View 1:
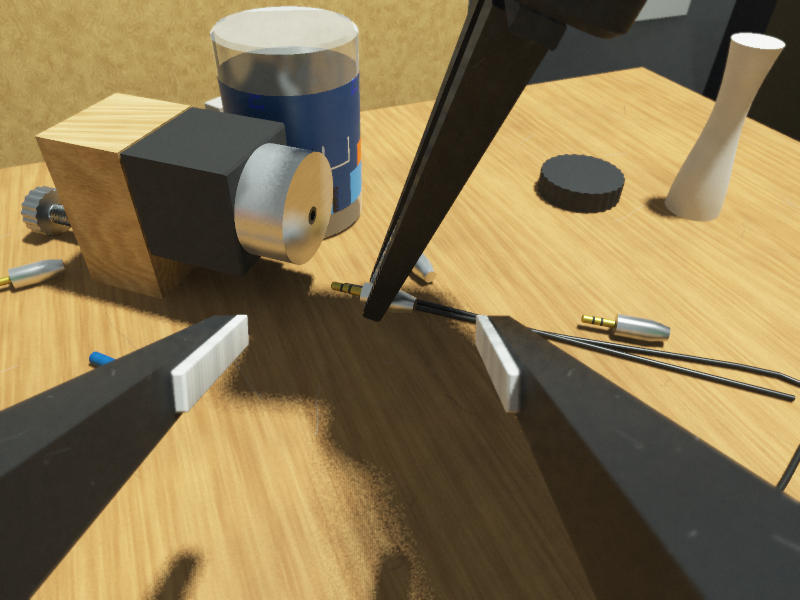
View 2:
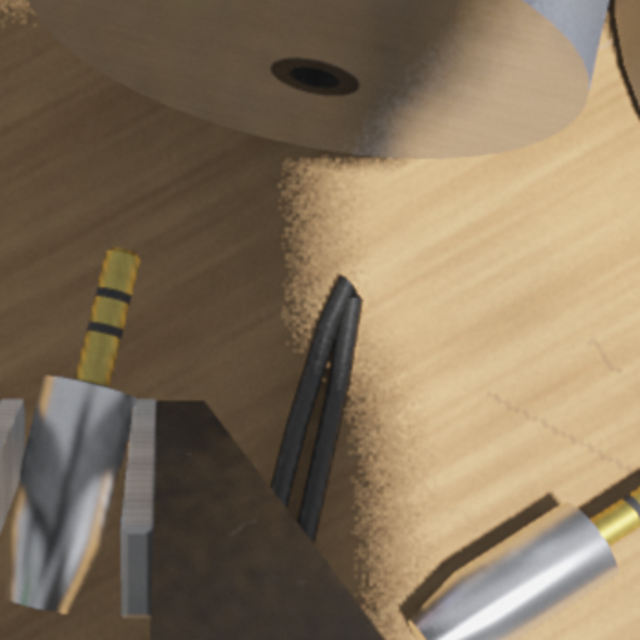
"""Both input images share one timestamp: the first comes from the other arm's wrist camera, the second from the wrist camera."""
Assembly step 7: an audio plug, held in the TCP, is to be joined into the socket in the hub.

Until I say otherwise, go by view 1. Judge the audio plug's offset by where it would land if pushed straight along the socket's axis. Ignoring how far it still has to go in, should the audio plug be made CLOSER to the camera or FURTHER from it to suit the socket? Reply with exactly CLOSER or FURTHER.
CLOSER

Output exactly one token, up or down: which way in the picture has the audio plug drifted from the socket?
down

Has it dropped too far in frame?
Yes

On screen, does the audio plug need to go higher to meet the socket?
Yes
